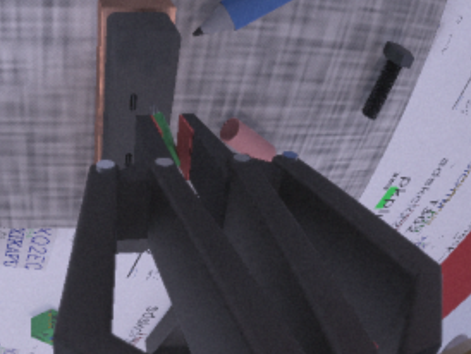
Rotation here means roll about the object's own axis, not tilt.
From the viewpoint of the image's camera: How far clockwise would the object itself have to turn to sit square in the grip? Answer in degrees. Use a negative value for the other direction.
28
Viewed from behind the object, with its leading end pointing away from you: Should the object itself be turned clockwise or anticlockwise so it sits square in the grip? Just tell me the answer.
clockwise
